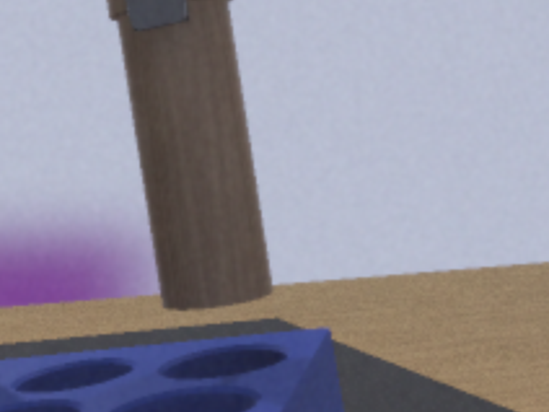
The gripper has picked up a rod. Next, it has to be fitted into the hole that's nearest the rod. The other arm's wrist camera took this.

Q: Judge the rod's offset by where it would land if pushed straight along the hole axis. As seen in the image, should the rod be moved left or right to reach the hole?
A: Left
